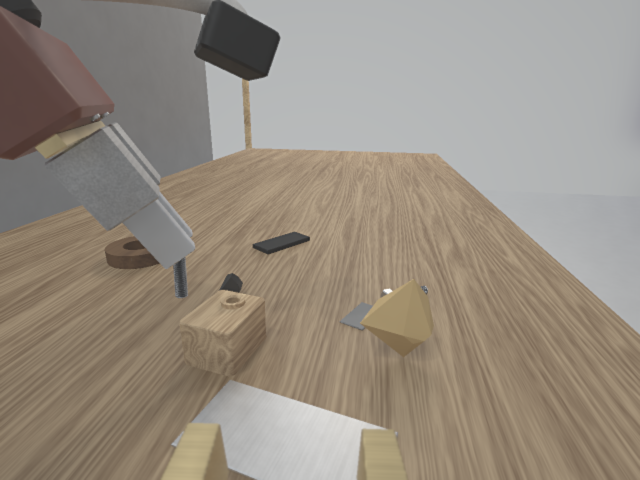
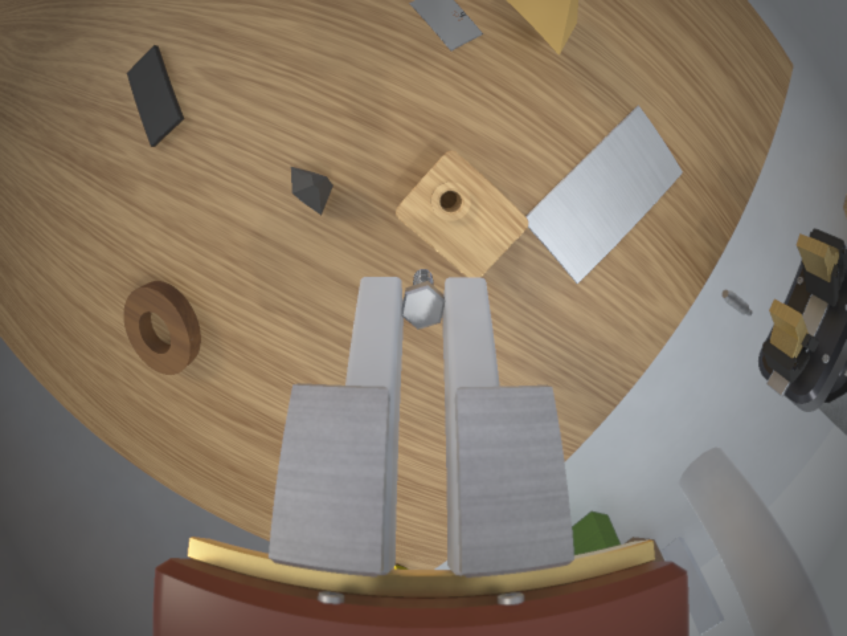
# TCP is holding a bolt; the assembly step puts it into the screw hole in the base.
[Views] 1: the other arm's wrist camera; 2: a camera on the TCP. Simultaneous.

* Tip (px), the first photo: (181, 295)
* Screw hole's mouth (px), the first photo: (232, 299)
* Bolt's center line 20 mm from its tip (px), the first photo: (179, 267)
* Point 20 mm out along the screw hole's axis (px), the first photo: (230, 271)
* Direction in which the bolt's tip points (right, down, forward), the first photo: [-0.06, 0.94, 0.32]
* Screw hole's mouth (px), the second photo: (451, 201)
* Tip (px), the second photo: (423, 277)
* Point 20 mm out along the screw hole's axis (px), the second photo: (455, 204)
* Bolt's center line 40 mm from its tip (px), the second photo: (422, 307)
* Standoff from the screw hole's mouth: 3 mm
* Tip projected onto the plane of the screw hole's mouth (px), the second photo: (423, 276)
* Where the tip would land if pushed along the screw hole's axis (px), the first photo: (182, 299)

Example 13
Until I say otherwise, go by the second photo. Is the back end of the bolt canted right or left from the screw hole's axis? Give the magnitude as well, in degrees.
0°

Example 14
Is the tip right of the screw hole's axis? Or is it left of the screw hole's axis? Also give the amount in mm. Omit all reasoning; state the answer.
Left, 11 mm

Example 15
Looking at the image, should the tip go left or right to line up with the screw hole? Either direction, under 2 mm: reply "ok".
Right

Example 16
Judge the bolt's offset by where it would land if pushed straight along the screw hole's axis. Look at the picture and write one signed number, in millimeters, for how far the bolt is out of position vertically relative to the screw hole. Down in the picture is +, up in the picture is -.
+31 mm

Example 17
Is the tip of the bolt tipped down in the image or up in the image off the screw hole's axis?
Down

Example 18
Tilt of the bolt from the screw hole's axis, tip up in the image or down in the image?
Down
